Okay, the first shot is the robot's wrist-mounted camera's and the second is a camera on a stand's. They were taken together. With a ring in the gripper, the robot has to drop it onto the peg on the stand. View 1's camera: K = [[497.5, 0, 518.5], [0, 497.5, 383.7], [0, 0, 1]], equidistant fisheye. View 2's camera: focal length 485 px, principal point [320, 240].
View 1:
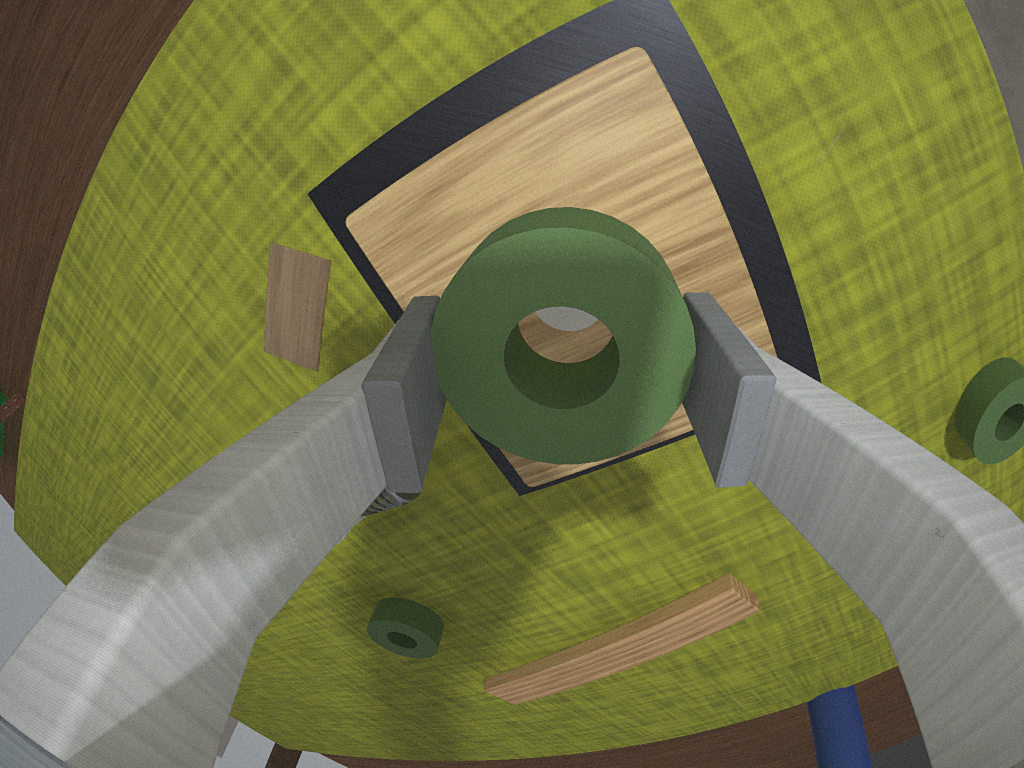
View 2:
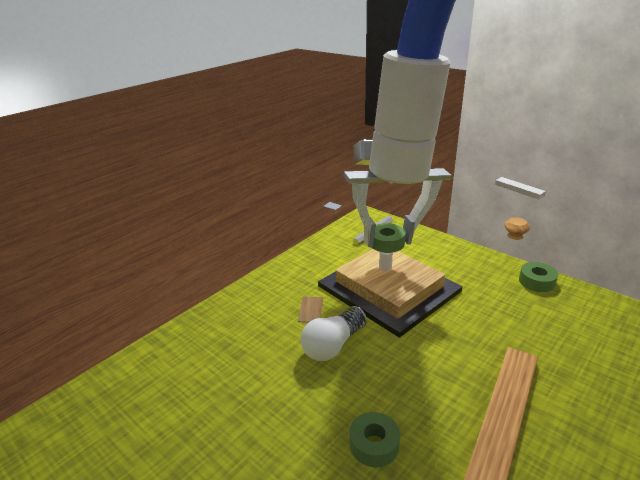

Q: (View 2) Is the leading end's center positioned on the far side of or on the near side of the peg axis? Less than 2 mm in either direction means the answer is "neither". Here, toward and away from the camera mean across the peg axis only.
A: neither
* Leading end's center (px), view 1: [566, 319]
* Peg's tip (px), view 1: [568, 295]
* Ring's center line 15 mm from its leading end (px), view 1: [561, 357]
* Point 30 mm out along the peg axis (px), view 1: [558, 365]
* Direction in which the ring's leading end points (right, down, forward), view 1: [0.14, -0.51, 0.85]
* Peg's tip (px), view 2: [386, 251]
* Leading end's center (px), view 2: [386, 243]
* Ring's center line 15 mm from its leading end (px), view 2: [387, 232]
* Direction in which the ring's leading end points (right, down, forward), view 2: [0.03, 0.86, 0.52]
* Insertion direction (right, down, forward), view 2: [0.03, 0.85, 0.52]
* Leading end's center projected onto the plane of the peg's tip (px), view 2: [386, 251]
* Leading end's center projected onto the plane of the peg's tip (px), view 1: [569, 297]
